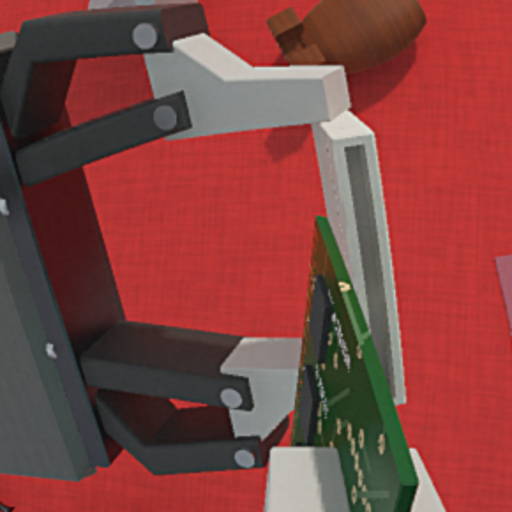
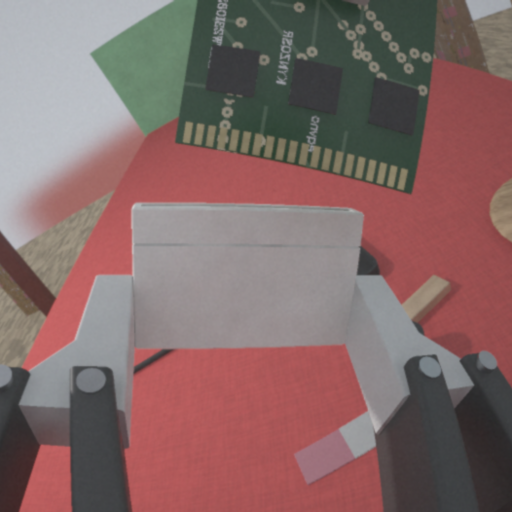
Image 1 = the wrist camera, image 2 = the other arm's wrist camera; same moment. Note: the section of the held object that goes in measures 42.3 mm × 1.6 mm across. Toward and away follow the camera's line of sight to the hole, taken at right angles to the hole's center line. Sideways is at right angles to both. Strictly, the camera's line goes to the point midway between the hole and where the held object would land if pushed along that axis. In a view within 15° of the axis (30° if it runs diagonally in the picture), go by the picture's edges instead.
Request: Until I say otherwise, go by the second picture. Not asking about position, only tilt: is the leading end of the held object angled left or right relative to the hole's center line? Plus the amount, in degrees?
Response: left, 8 degrees

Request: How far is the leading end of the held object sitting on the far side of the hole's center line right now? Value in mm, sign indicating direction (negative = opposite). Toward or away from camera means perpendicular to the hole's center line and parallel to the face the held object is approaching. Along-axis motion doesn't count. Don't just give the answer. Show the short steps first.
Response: The second picture: leading end at (296, 165), hole at (251, 206)
The first picture: leading end at (306, 344), hole at (373, 280)
Let g be the gap along the axis, d the offset away from the second picture's camera, and s the offset to the right in the second picture
s ≈ 7.9 mm
In the second picture it looks 7.4 mm out along the axis: 0.99 g + 0.15 d - 0.01 s = 7.4
In the first picture it looks -13.4 mm across the axis (right is positive): 0.83 d - 0.55 s = -13.4
Solving: g = 9.2 mm, d = -10.9 mm
Answer: -10.9

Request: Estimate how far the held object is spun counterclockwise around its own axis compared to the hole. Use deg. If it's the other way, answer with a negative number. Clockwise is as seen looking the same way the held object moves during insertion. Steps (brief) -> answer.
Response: Across its leading end, its midline runs from (176, 143) to (409, 194)
Matched to the hole, that would run from (174, 142) to (397, 191)
So it's rolled about 13° clockwise
Answer: -13

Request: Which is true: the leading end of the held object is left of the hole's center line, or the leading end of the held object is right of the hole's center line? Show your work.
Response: Leading end at (296, 165), hole at (251, 206)
Gap along the axis ≈ 9.1 mm
Pushed straight in, it lands at (293, 218)
Its miss has a component of 42.0 px right
Scale that way ≈ 5.32 px/mm
Offset = 42.0 / 5.32 = 7.9 mm
Answer: right

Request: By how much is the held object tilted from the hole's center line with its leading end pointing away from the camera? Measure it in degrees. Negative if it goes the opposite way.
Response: -3

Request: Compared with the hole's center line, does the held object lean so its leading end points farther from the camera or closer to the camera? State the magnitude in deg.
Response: closer, 3 degrees
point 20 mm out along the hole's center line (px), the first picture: (399, 332)
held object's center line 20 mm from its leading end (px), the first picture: (325, 429)
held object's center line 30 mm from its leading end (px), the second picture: (320, 2)
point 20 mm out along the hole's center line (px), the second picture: (254, 105)
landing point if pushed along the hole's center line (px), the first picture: (301, 320)

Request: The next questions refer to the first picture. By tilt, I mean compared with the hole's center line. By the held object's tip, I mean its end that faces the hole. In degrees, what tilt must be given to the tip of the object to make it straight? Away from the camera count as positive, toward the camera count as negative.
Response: +9°
